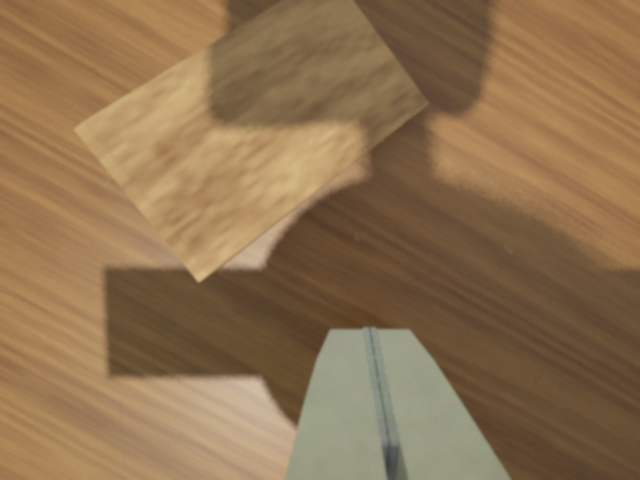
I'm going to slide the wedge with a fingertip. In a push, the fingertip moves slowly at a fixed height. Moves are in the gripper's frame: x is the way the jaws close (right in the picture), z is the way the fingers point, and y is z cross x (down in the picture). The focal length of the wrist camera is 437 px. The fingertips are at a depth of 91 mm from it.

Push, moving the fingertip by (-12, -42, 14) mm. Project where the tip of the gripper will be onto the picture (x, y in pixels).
(312, 126)

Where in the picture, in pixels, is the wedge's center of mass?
(245, 141)

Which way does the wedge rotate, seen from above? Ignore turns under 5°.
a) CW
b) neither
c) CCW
c
